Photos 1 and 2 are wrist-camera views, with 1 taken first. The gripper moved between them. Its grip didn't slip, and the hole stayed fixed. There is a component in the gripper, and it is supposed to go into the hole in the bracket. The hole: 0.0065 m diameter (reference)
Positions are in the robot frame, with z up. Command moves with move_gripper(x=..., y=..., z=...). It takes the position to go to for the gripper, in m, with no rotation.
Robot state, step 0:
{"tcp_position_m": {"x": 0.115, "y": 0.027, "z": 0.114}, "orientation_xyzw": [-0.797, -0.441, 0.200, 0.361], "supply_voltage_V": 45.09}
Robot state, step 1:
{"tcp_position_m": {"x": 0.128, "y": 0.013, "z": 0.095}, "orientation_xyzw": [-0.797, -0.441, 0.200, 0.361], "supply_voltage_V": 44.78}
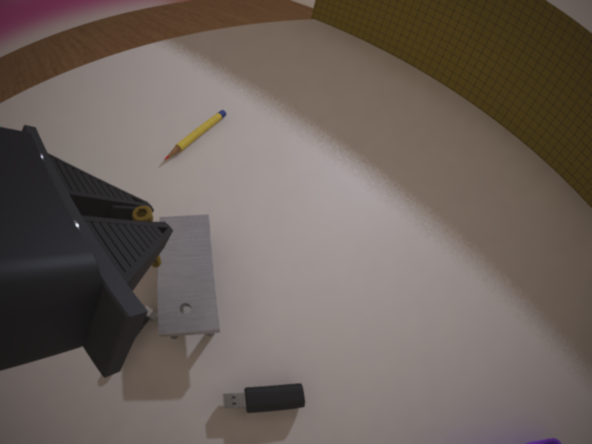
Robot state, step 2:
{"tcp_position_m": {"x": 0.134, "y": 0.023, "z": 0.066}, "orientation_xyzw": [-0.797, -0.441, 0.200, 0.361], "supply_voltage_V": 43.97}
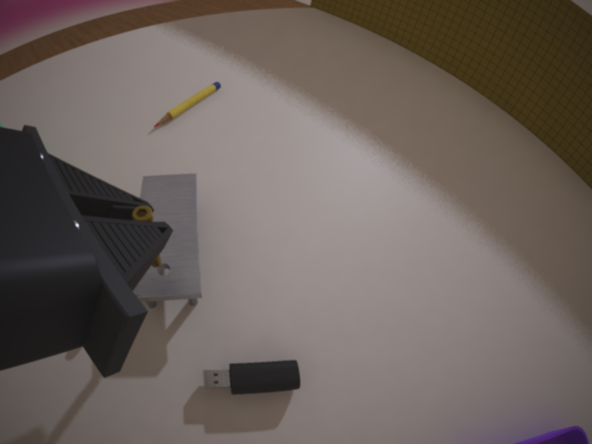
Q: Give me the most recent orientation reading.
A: [-0.797, -0.441, 0.200, 0.361]
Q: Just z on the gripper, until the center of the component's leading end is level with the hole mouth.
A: move_gripper(x=0.134, y=0.023, z=0.057)
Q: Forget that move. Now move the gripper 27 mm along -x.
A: move_gripper(x=0.107, y=0.023, z=0.066)
